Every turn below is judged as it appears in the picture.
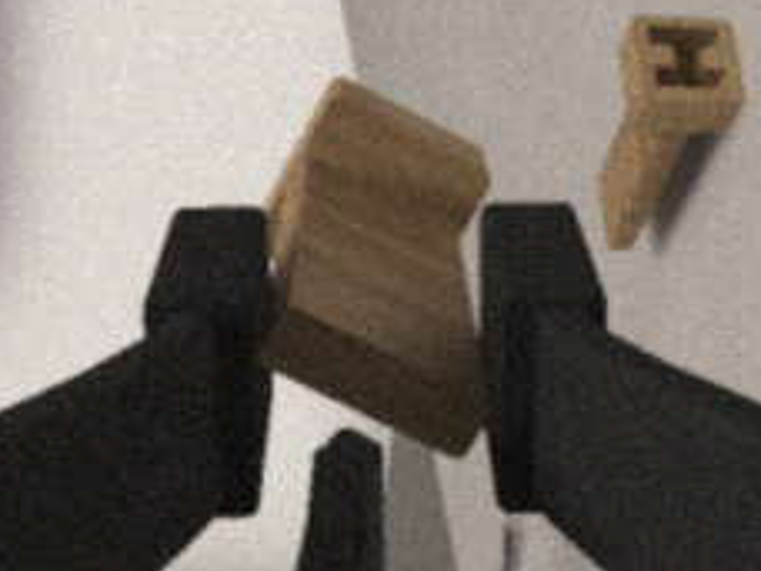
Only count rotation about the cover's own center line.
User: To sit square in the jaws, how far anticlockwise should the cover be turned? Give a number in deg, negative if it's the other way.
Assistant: +29
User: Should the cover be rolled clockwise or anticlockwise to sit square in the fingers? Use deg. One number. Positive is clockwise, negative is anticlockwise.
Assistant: -29
